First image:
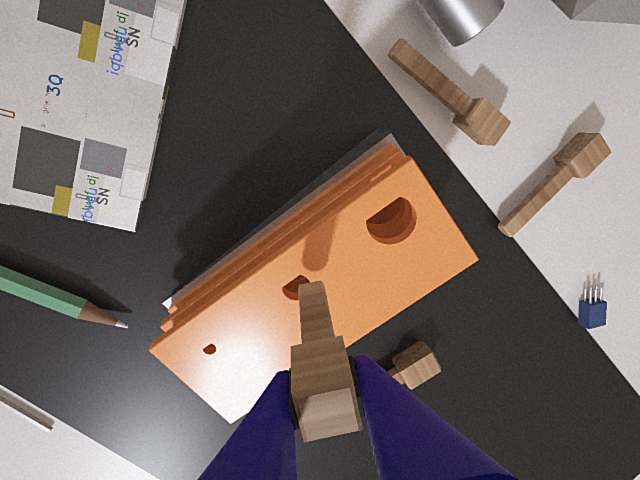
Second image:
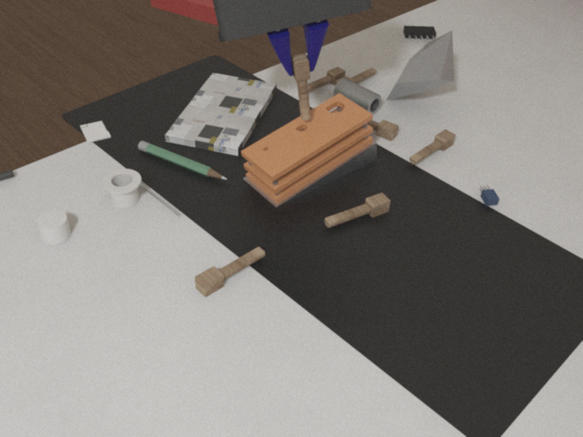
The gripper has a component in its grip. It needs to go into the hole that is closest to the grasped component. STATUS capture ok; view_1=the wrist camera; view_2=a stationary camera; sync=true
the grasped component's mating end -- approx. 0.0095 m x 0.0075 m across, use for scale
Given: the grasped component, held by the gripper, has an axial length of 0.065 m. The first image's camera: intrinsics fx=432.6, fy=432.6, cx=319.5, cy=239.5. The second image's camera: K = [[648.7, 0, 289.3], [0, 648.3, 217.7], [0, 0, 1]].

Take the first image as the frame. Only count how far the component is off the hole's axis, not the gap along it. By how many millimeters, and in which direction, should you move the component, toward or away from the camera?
3.2 mm away from the camera

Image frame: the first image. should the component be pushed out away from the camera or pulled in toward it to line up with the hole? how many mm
pushed out away from the camera, 3.2 mm

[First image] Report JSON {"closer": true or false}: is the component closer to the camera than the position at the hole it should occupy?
{"closer": true}

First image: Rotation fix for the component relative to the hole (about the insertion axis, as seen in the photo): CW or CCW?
CCW

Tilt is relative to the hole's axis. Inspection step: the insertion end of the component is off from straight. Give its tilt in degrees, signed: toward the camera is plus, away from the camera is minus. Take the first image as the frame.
-3.3°

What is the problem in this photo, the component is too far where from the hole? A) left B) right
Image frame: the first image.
B

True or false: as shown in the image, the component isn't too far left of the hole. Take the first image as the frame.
True
